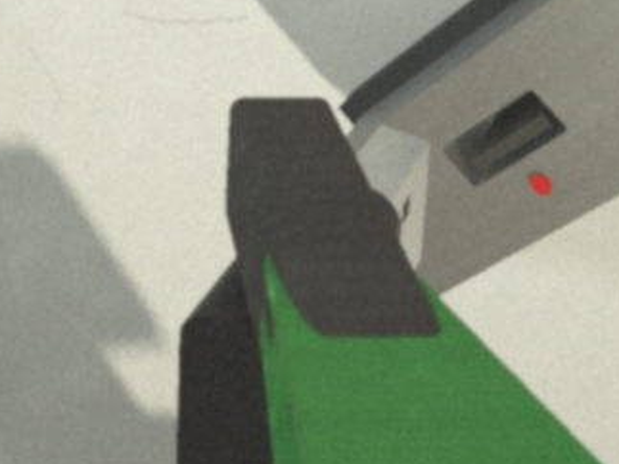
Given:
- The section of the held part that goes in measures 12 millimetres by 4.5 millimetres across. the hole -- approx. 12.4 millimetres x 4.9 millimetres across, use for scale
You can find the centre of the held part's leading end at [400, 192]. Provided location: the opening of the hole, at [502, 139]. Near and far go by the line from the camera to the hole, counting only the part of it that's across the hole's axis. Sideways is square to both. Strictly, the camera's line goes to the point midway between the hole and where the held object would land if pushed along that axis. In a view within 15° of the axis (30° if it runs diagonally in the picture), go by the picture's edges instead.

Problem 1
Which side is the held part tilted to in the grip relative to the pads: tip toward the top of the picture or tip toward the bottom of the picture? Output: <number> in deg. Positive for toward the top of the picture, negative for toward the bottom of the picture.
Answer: 1
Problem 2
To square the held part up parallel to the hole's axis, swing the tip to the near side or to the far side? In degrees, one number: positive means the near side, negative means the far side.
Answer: -1
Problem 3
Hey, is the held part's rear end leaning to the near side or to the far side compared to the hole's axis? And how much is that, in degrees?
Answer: far side, 1°
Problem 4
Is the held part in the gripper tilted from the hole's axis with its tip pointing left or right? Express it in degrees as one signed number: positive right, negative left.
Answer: 1
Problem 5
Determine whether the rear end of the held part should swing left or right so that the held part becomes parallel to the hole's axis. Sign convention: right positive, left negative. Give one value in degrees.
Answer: 1
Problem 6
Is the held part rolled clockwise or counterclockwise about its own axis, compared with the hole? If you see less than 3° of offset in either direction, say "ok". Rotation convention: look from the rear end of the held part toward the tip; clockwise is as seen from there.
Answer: counterclockwise
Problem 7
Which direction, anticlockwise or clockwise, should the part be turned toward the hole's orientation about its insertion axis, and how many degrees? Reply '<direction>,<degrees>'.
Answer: clockwise,40
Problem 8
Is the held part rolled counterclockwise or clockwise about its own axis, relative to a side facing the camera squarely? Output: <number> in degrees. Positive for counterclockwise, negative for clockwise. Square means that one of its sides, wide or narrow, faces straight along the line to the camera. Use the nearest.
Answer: 23
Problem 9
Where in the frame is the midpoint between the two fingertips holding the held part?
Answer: [266, 318]
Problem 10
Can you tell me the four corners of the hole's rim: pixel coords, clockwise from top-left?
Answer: [440, 148], [530, 88], [569, 129], [474, 188]
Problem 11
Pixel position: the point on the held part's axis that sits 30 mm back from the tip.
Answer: [237, 431]
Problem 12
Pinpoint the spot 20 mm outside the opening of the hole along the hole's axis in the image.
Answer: [445, 248]
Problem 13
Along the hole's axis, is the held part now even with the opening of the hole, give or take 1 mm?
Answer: no
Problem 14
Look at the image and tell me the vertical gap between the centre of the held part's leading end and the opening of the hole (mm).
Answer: 17.0 mm
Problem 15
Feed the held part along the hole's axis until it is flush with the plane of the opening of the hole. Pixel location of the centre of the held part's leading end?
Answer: [453, 110]
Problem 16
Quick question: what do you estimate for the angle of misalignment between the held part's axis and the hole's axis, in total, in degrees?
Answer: 2°
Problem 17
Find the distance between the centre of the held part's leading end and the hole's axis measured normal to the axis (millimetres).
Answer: 5.1 mm
